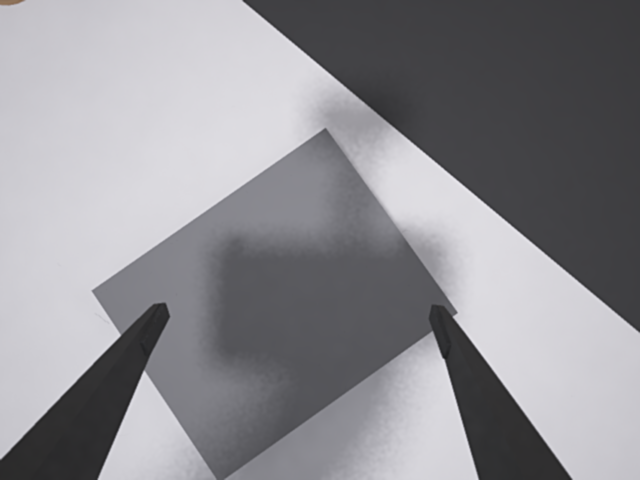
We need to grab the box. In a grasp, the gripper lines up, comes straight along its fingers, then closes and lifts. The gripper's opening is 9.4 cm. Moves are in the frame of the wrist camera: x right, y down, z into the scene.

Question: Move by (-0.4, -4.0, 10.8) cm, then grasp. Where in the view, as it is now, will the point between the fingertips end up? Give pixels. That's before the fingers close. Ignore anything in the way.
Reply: (302, 217)

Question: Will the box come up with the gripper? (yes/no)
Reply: no

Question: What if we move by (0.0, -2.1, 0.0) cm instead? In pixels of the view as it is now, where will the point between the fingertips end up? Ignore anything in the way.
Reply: (298, 250)

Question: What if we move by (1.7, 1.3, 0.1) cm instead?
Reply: (346, 346)

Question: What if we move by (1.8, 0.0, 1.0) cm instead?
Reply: (347, 304)

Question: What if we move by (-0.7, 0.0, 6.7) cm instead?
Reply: (293, 285)
